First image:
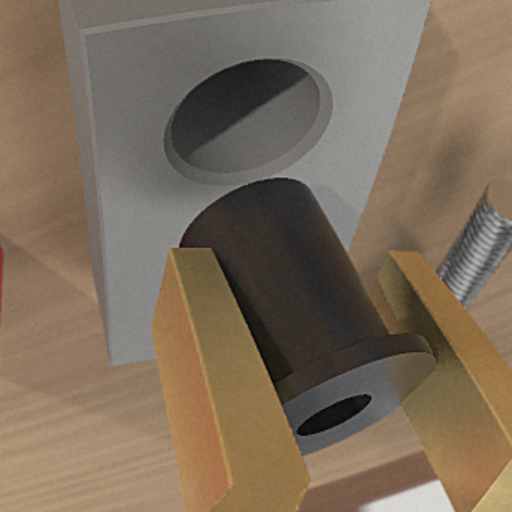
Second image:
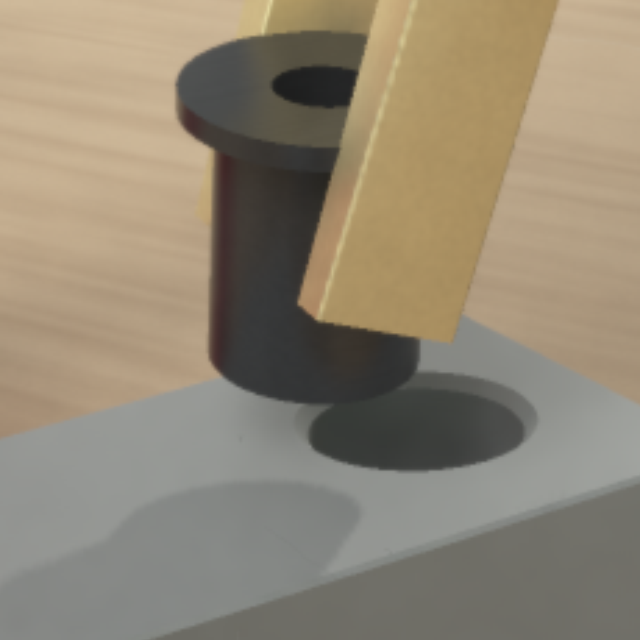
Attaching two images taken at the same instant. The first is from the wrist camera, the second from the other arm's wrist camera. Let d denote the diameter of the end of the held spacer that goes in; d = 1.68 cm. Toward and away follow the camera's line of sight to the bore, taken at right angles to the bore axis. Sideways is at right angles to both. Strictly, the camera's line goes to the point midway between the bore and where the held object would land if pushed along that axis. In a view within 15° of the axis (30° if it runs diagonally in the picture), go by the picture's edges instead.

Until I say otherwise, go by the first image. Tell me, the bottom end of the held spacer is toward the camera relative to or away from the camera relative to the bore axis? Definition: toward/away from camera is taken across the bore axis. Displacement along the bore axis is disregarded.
Away
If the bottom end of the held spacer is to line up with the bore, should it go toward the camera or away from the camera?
Toward
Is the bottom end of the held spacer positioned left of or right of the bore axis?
Left
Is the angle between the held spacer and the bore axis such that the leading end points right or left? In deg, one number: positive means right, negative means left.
-6.8
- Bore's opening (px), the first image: [250, 127]
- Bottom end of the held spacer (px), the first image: [247, 230]
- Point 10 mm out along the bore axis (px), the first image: [280, 199]
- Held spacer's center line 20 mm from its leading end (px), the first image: [322, 388]
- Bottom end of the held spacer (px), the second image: [313, 352]
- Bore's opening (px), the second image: [415, 419]
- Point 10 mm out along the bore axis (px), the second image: [411, 305]
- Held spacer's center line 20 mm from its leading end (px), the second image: [323, 122]
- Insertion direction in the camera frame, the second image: [0.07, 0.93, 0.35]
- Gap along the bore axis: 7.4 mm
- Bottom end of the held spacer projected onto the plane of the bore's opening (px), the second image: [316, 437]
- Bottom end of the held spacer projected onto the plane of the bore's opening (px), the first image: [229, 178]
